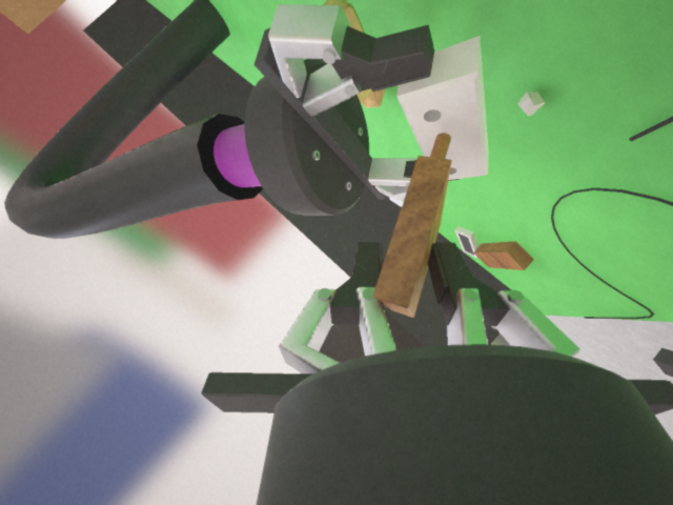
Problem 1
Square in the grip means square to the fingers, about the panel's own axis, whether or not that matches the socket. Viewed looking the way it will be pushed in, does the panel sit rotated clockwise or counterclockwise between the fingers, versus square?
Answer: counterclockwise
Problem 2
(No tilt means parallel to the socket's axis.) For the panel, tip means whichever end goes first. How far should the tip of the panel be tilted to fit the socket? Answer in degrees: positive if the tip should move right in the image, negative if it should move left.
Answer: -11.5°
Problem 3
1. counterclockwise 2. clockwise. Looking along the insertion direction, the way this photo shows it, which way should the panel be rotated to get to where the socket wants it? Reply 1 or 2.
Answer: 1
